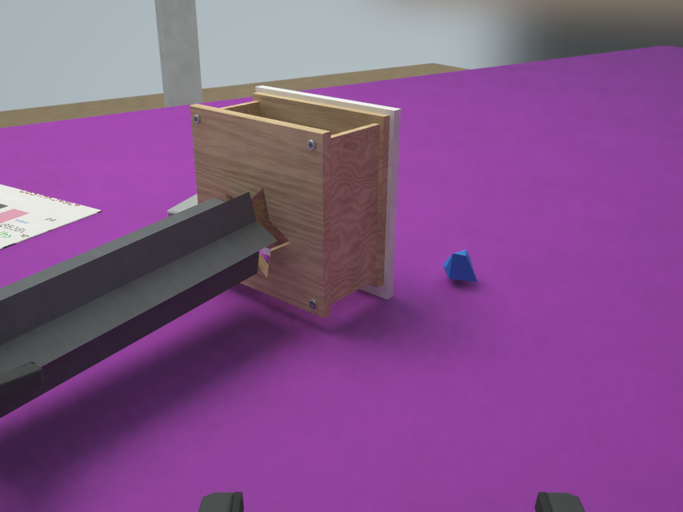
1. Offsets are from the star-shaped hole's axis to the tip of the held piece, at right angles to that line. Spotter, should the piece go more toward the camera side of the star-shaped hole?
No
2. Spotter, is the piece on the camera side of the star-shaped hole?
Yes
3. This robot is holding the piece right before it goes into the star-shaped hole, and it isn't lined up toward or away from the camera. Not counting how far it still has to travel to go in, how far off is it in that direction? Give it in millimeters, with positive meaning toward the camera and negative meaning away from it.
+2 mm
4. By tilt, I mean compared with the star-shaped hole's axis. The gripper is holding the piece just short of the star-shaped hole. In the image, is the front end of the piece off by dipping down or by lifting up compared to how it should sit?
up
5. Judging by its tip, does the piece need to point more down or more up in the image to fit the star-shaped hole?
down
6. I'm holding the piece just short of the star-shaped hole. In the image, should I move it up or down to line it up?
down
